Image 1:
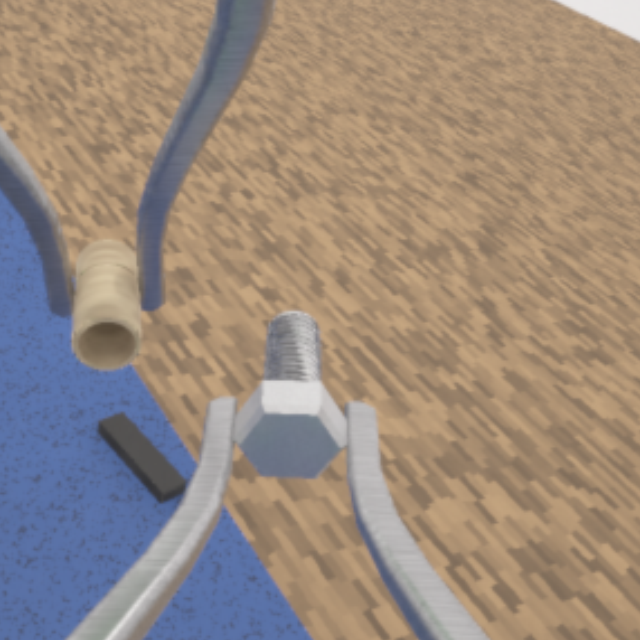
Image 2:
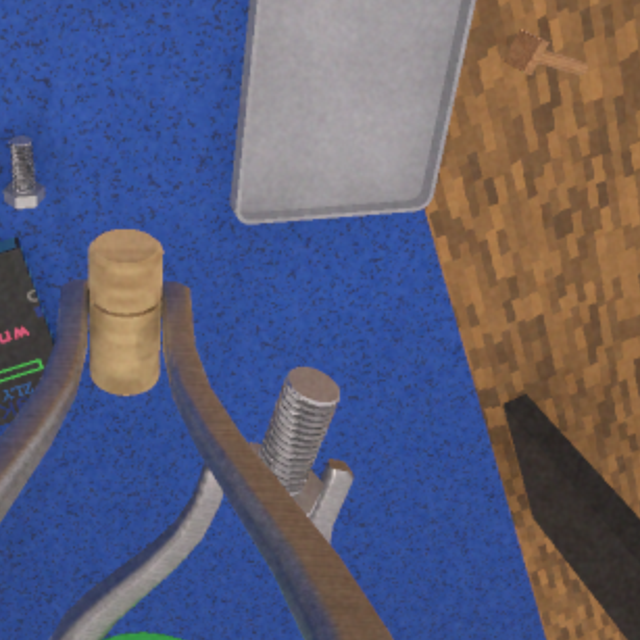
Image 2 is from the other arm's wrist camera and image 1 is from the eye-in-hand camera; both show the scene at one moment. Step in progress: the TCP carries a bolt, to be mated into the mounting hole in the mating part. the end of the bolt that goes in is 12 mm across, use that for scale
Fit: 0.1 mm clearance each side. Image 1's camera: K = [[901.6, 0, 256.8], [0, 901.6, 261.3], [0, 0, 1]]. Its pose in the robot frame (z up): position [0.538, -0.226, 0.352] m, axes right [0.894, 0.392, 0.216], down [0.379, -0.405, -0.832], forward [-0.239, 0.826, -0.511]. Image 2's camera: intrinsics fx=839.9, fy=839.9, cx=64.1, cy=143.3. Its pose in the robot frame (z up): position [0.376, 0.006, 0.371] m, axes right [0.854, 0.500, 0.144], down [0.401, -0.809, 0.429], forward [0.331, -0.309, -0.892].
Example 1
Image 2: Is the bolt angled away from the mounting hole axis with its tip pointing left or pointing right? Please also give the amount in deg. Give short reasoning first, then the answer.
Tip at (313, 384)
20 mm back along its center line: (287, 451)
If it were straight, that would be at (304, 453)
The difference has a component of 17.1 px left
At about 4.62 px/mm, that's 17.1 / 4.62 = 3.7 mm
Its back end leans asin(3.7 / 20) = 11° that way, so its tip points right
=> 11° right

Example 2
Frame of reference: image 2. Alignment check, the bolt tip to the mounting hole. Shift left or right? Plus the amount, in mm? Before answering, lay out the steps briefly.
Tip at (313, 384), mounting hole at (124, 372)
Gap along the axis ≈ 1.2 mm
Pushed straight in, it lands at (314, 379)
Its miss has a component of 190.2 px right
Scale that way ≈ 4.71 px/mm
Offset = 190.2 / 4.71 = 40.4 mm
=> 40.4 mm left

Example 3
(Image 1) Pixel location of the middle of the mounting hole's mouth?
(107, 344)

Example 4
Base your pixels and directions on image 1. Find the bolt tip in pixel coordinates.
(293, 331)

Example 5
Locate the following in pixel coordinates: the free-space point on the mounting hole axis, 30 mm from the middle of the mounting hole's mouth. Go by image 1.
(106, 442)

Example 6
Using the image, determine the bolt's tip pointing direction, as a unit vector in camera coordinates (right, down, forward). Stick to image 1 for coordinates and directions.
[0.05, -0.54, 0.84]

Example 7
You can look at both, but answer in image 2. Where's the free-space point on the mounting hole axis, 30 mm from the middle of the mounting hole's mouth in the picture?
(123, 473)

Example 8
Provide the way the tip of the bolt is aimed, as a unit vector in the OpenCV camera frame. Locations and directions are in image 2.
[0.16, -0.89, -0.43]

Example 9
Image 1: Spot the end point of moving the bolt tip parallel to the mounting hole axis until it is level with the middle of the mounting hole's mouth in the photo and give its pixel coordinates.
(292, 328)

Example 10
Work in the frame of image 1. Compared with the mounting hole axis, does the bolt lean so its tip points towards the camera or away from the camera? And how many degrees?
1° away
